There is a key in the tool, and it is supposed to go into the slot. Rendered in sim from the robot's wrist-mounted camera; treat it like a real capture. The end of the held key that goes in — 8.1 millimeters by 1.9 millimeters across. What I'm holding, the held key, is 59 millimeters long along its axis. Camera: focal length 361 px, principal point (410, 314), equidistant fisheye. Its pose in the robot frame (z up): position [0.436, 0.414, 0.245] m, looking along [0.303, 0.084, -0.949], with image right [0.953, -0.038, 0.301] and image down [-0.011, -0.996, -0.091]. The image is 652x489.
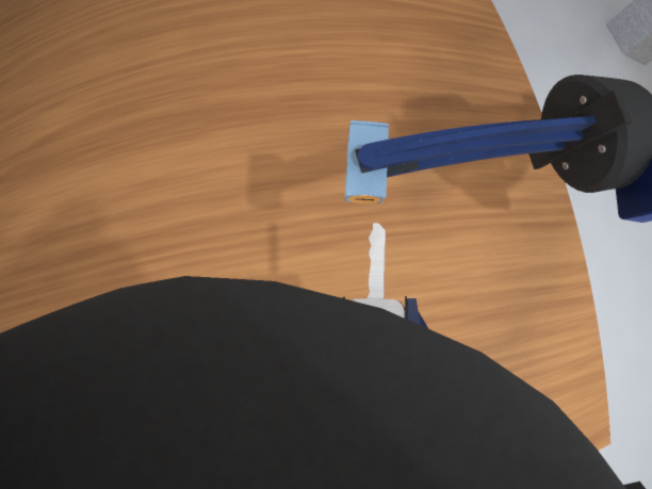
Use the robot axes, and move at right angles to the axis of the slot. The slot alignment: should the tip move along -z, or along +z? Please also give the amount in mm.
1 mm -z
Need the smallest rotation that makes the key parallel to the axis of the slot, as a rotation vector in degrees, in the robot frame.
[0, 0, 0]
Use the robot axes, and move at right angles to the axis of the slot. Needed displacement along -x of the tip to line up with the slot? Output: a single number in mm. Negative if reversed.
+5
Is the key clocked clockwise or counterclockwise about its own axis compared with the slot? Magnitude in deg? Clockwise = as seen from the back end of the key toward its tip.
23° counterclockwise
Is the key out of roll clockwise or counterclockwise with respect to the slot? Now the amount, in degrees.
23° counterclockwise
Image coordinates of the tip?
(376, 223)
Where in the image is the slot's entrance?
(364, 199)
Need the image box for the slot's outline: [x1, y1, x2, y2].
[354, 198, 374, 200]
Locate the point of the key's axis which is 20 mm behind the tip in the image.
(375, 269)
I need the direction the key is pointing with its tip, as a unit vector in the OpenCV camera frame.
[0.02, -1.00, -0.05]
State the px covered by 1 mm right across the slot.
2.3
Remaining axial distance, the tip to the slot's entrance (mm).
11 mm
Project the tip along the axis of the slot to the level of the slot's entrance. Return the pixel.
(377, 200)
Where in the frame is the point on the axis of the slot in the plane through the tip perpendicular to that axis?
(363, 223)
